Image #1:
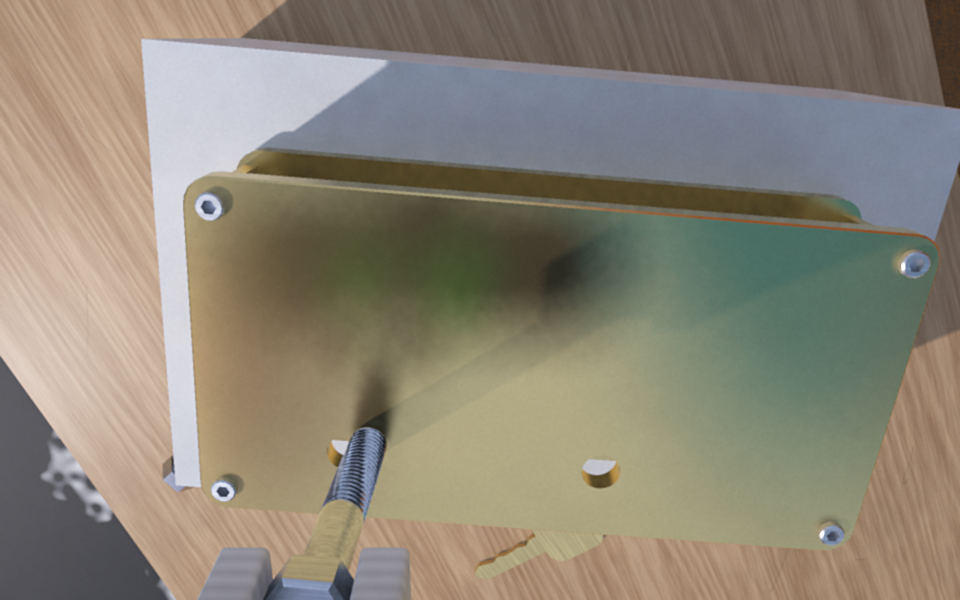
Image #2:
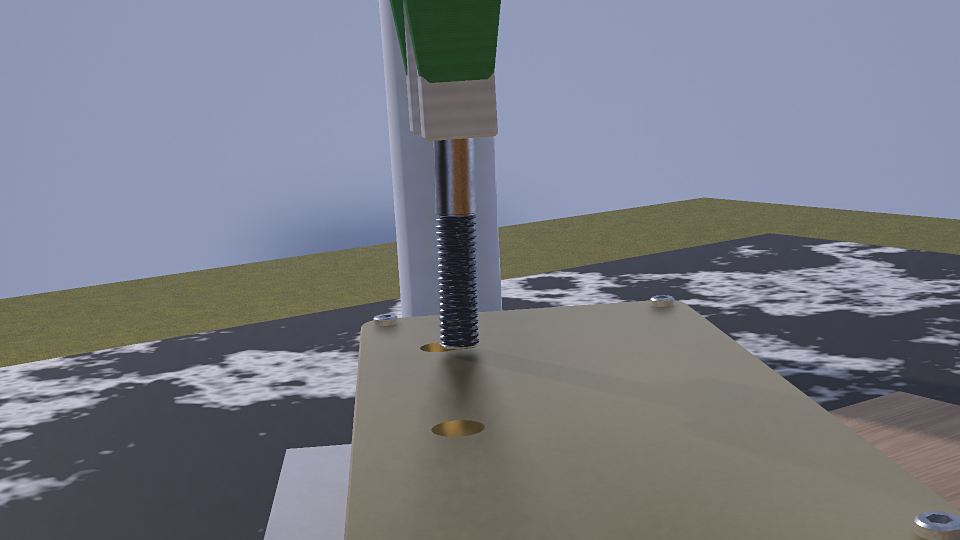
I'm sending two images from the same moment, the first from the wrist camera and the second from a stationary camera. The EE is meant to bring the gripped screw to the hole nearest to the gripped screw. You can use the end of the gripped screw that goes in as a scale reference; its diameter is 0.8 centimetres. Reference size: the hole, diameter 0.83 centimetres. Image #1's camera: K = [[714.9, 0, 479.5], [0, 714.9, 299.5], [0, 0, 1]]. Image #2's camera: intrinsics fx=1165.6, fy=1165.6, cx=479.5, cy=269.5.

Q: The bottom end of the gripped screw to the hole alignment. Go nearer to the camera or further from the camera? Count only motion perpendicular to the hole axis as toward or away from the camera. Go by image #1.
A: further

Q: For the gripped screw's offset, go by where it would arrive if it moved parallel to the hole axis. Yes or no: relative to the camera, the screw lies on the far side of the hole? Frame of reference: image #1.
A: No

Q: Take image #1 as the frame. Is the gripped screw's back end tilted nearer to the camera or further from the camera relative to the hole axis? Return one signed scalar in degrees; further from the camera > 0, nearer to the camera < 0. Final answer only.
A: -1

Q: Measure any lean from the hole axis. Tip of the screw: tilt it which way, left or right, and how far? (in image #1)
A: 2° to the left

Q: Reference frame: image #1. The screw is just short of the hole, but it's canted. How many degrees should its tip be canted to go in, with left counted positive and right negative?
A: +2°

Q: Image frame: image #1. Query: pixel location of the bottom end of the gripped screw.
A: (368, 443)

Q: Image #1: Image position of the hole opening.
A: (346, 453)

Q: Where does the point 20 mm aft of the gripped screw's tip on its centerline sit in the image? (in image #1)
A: (348, 499)

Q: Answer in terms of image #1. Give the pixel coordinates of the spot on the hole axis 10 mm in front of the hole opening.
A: (337, 480)

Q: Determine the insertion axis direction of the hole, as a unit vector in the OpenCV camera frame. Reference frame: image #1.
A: [0.01, -0.35, 0.94]

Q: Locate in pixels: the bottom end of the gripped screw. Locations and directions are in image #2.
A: (459, 345)

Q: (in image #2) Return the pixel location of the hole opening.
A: (440, 347)

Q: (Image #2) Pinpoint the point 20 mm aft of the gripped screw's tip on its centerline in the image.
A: (456, 244)

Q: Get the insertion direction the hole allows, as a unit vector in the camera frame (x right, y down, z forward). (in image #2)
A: [0.05, 0.98, 0.17]

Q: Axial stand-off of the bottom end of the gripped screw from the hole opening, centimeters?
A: 0.1 cm

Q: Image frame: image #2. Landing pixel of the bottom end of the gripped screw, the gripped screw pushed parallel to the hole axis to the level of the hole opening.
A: (459, 351)

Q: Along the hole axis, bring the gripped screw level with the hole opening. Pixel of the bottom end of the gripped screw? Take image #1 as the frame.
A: (369, 440)
